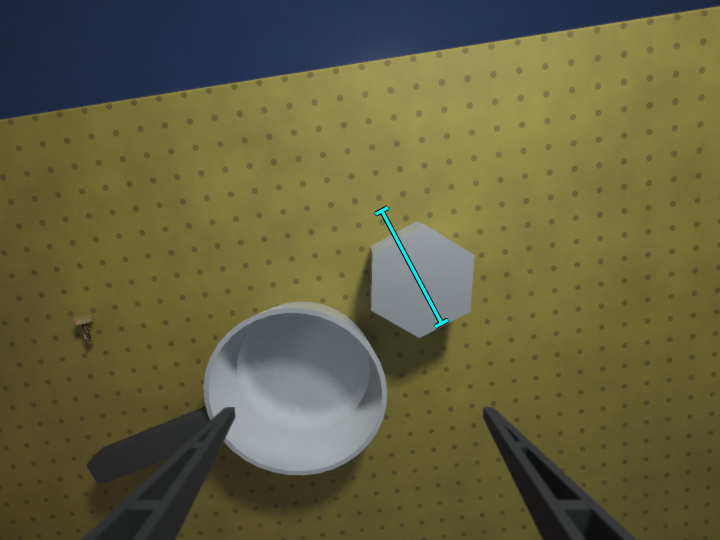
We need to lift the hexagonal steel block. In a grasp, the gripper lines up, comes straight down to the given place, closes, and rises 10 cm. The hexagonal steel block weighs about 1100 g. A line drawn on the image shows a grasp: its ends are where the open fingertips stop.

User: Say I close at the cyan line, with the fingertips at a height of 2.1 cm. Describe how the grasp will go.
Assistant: It's held firmly, and lifts cleanly.

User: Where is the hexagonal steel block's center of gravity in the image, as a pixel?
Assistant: (417, 277)
